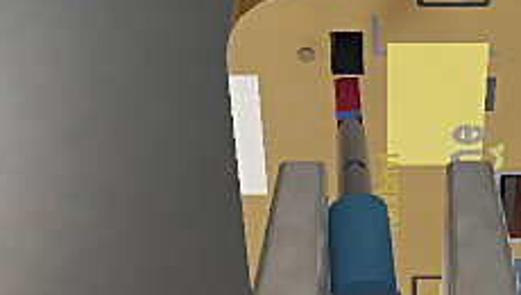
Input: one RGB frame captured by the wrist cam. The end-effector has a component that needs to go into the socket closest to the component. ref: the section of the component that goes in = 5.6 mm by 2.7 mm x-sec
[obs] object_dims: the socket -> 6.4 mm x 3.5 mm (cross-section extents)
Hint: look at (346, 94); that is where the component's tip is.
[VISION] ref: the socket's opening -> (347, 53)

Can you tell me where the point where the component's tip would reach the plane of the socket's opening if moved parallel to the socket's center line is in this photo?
(347, 65)
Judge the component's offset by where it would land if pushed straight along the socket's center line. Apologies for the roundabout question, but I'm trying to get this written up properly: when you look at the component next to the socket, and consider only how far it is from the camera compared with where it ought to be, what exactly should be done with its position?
Move it closer to the camera
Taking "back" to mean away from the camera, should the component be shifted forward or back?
forward
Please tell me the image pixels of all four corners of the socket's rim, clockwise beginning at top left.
(331, 33), (362, 33), (362, 73), (333, 73)
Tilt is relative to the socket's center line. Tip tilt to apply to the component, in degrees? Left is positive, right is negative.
-5.1°
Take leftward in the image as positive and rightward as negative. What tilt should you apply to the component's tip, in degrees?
-5.1°
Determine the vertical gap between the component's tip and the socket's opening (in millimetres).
4.6
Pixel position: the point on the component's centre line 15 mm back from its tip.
(355, 199)
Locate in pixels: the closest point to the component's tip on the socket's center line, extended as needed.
(346, 82)
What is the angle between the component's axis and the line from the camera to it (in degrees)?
45.4
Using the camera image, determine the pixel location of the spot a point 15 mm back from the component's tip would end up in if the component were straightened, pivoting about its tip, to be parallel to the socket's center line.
(342, 200)
